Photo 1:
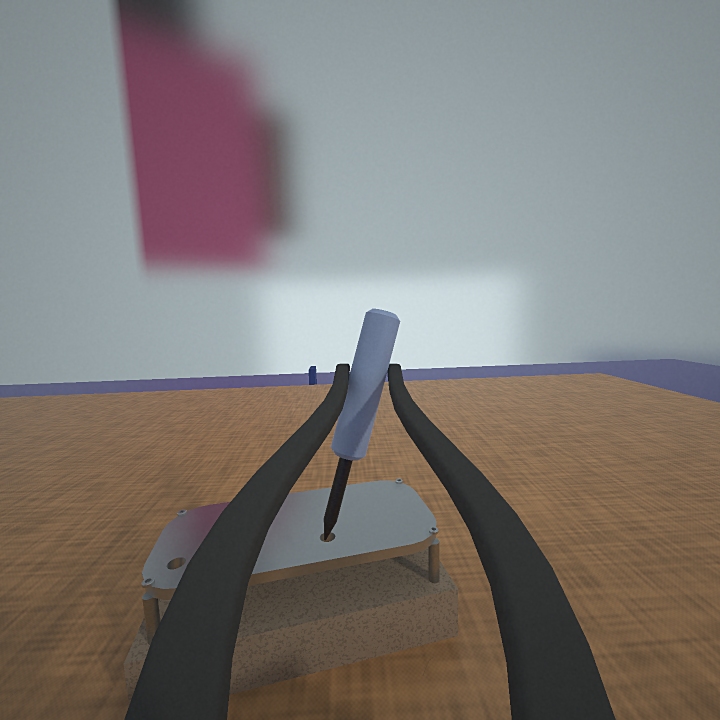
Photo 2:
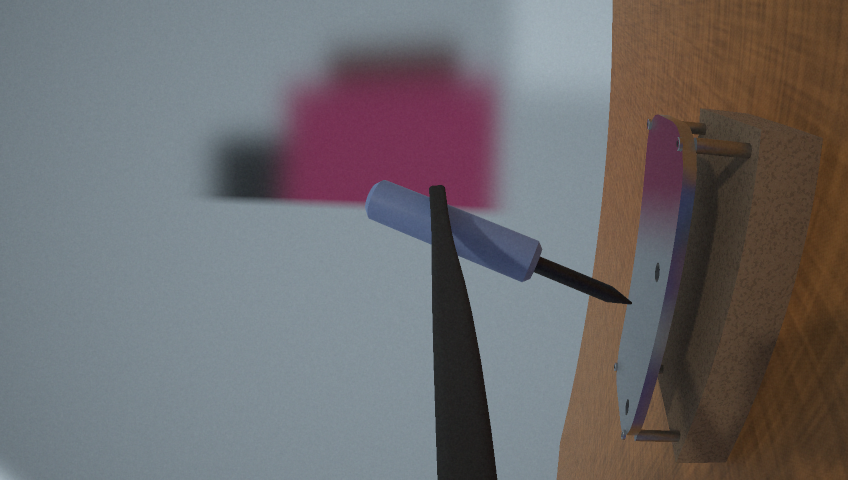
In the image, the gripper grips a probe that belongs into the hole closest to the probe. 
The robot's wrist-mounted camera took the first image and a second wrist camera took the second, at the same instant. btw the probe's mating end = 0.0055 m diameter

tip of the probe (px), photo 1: (325, 539)
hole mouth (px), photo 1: (327, 536)
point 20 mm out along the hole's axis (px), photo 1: (325, 495)
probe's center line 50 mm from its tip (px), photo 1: (356, 417)
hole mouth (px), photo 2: (657, 272)
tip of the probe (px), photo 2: (631, 303)
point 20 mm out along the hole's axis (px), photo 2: (604, 269)
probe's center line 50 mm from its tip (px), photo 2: (491, 245)
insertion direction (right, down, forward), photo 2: [0.96, 0.06, -0.27]
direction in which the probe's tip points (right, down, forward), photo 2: [0.90, 0.37, -0.22]
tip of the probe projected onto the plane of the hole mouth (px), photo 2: (666, 305)
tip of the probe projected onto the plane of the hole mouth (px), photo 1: (326, 567)
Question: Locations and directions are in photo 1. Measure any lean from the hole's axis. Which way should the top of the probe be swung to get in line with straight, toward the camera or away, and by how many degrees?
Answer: Toward the camera, 6°
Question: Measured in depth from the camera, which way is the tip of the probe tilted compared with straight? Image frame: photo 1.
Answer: Toward the camera
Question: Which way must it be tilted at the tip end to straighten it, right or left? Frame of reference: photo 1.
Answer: right
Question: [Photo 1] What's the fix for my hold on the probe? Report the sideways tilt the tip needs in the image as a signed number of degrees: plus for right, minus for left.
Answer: 17°
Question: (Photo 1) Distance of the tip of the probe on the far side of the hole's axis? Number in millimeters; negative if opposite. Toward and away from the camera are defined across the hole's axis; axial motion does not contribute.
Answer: -19.4
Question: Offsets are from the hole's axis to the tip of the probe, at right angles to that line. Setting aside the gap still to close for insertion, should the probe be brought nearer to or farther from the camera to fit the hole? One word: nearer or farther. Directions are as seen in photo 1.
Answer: farther
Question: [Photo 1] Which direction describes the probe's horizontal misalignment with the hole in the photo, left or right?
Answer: Left
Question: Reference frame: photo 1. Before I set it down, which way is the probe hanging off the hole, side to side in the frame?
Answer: Left
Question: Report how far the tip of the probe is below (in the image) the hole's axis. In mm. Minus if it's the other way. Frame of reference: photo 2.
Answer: 11.0
